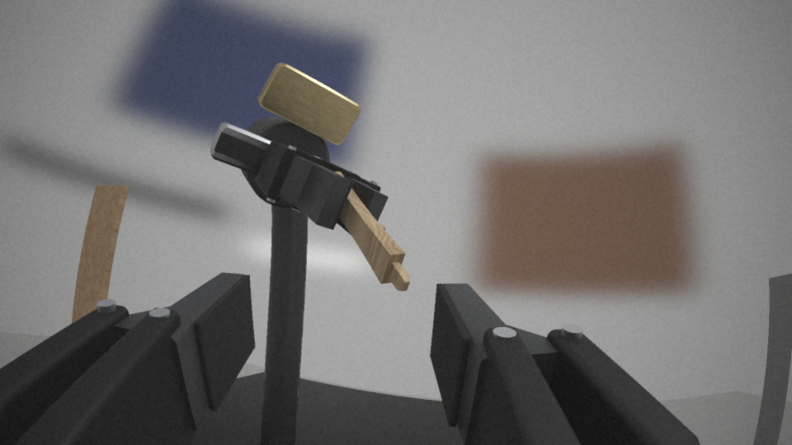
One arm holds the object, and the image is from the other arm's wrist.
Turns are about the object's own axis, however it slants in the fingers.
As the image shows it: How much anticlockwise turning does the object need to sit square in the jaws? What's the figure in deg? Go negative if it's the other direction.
-18.3
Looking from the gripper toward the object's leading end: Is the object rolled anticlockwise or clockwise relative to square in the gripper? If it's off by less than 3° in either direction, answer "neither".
clockwise
